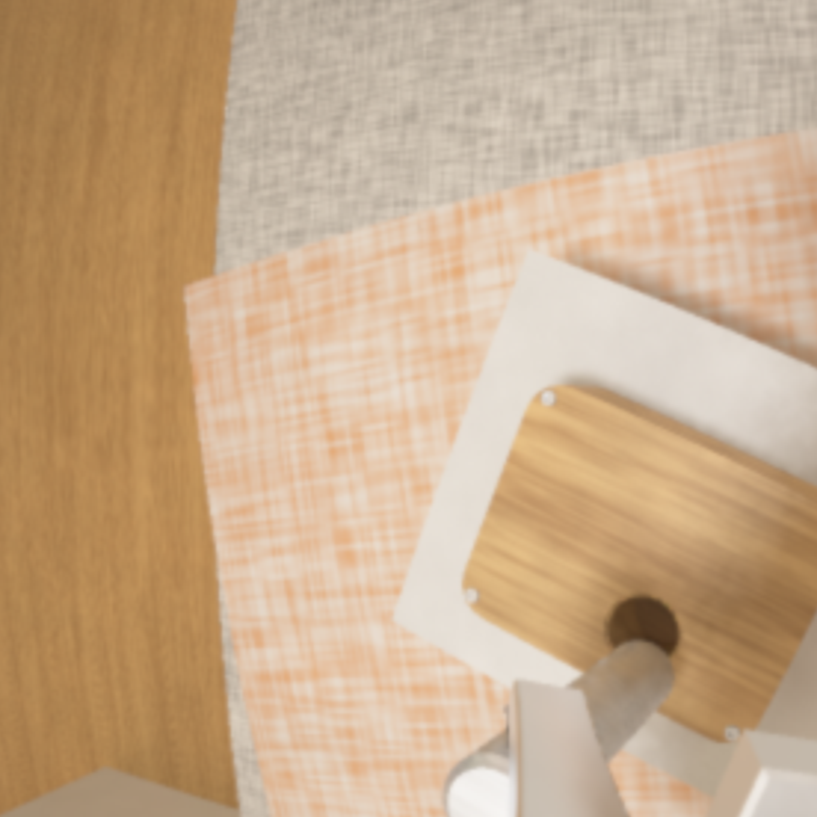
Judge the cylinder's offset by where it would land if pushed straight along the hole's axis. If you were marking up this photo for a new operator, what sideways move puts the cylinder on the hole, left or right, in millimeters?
Left, 4 mm

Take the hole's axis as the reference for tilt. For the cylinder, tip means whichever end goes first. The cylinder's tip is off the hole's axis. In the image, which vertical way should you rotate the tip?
Up

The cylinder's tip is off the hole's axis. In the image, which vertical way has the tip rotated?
Down

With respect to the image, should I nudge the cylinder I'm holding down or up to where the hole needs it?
up

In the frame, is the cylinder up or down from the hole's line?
It's down from the line in the frame.
